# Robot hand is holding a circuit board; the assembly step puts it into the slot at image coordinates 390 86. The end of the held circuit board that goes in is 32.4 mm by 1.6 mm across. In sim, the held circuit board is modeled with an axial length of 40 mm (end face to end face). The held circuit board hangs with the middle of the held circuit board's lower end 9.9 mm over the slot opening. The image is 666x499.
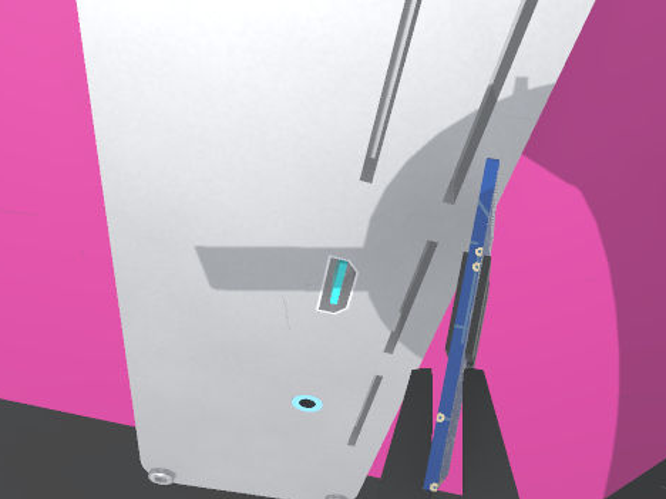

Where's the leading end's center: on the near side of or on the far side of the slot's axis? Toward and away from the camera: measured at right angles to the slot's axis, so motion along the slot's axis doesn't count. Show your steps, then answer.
Leading end at (490, 204), slot at (390, 86)
Gap along the axis ≈ 9.9 mm
Pushed straight in, it lands at (489, 158)
Its miss has a component of 68.5 px to the far side
Scale that way ≈ 6.31 px/mm
Offset = 68.5 / 6.31 = 10.9 mm
Answer: Far side
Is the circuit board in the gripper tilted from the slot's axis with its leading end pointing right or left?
Right
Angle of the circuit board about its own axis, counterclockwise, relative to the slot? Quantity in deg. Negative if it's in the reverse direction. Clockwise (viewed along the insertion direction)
+17
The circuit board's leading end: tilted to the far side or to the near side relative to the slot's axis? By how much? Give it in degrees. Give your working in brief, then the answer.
If it were straight, the circuit board would be seen about 40° from end-on
It's seen about 72° from end-on
Its back end leans 72 - 40 = 32° to the far side, so its leading end points to the near side
Answer: Near side, 32 degrees
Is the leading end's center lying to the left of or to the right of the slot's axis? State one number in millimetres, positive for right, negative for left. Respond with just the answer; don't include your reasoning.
+14.4
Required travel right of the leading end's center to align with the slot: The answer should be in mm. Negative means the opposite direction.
-14.4
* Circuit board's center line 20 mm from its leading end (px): (464, 342)
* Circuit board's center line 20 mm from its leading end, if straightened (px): (493, 311)
